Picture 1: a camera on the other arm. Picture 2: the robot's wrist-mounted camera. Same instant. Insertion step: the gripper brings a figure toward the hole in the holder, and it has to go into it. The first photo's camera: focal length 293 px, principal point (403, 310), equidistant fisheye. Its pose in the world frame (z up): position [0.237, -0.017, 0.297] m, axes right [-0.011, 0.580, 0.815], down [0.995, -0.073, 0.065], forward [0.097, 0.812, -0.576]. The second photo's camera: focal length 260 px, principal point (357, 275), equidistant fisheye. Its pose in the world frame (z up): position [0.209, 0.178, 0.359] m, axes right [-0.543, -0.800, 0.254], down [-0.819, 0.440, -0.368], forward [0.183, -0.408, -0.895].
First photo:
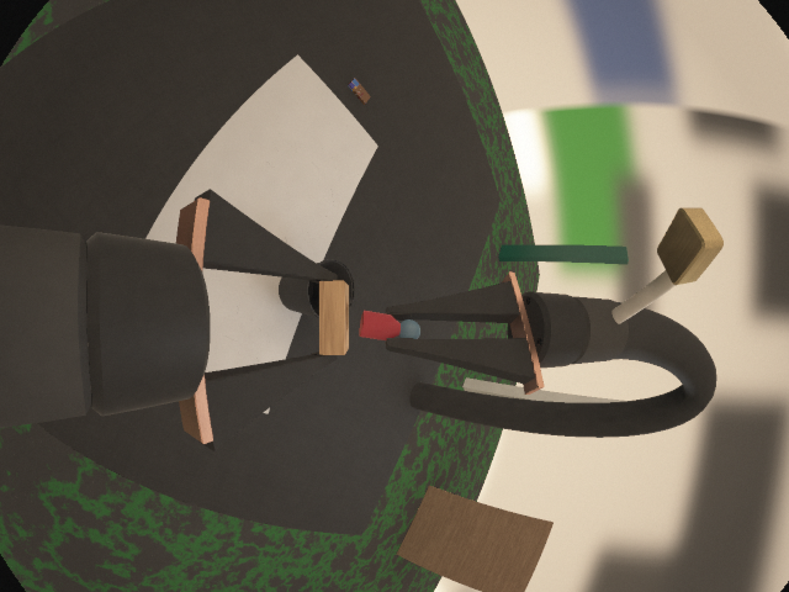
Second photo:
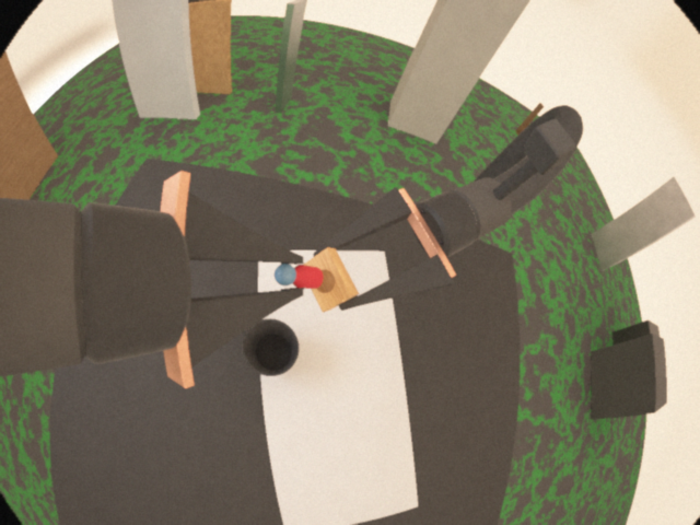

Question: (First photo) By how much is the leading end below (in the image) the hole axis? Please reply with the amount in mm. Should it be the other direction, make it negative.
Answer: 4.5
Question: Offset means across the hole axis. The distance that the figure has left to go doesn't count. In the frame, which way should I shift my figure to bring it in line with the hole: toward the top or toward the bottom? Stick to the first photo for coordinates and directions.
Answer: top
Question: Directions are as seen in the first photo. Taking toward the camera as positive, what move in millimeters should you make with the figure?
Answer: 1.8 mm
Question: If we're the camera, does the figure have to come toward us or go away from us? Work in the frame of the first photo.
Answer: toward us
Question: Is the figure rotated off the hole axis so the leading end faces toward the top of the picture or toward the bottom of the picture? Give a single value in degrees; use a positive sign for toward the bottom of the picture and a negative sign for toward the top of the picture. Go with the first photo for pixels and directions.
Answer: -10
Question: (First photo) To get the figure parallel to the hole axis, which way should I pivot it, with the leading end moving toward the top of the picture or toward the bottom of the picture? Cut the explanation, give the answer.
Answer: down
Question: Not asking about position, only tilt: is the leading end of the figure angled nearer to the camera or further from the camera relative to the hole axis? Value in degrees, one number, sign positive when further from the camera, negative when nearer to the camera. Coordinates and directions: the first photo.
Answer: -7
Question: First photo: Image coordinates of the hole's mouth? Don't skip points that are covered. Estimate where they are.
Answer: (347, 316)
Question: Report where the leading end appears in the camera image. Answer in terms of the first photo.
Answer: (361, 323)
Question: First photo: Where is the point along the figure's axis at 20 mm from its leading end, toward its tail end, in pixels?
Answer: (390, 328)
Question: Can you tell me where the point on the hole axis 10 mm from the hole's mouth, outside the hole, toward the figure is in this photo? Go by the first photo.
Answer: (362, 316)
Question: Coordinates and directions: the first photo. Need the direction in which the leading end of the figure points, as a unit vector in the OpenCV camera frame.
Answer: [-0.96, -0.17, -0.23]
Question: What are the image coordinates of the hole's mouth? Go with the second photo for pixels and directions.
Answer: (324, 281)
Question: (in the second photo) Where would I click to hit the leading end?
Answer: (315, 277)
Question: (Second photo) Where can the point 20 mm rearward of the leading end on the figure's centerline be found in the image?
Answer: (297, 276)
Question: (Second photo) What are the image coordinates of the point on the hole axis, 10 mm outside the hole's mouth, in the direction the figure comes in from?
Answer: (318, 281)
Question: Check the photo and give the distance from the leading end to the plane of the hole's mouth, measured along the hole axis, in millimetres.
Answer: 9.3 mm
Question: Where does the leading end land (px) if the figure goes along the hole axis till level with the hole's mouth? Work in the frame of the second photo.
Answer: (320, 277)
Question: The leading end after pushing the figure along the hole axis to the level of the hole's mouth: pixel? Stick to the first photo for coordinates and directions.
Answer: (347, 323)
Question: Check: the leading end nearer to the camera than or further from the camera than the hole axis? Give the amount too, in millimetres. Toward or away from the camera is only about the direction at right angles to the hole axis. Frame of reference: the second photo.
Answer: further, 3.5 mm
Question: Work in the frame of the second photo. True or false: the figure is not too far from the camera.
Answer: False
